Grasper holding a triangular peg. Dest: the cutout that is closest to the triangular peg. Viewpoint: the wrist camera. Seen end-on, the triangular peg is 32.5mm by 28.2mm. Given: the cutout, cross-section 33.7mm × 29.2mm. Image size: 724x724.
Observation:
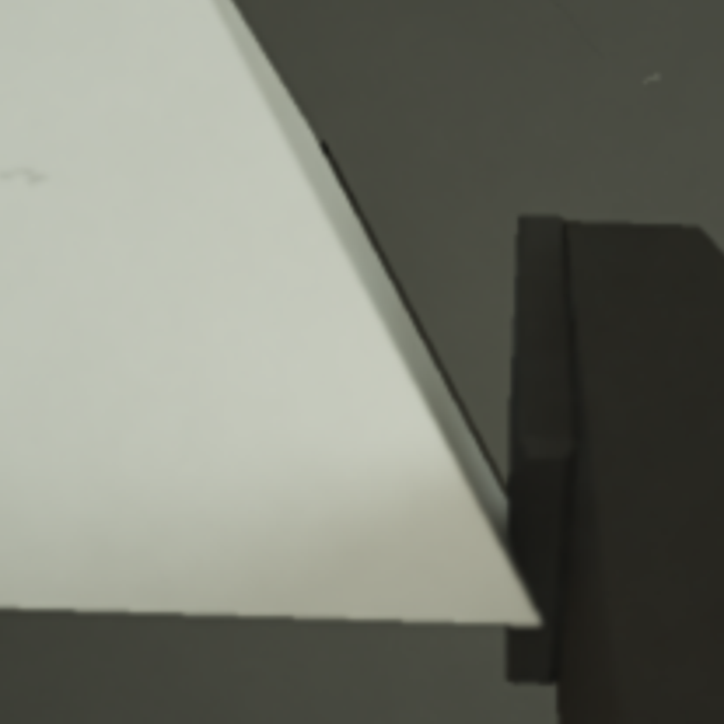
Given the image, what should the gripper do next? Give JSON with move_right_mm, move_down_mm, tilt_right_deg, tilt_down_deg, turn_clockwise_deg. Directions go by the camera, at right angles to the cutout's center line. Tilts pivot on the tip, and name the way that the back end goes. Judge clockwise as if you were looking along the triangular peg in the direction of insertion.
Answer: {"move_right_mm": 0.2, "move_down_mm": 0.0, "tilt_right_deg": 0, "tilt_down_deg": 0, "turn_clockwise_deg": 0}
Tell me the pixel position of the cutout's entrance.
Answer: [312, 379]
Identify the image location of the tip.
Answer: [297, 376]
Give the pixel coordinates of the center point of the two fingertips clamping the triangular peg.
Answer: [204, 310]
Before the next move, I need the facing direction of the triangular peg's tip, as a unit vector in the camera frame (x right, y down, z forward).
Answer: [-0.01, 0.10, 1.00]
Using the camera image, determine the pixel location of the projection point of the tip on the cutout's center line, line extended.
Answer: [300, 376]
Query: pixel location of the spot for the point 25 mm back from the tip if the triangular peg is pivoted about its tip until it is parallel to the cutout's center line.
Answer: [230, 361]
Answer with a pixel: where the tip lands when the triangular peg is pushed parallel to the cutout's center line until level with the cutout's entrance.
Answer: [310, 378]
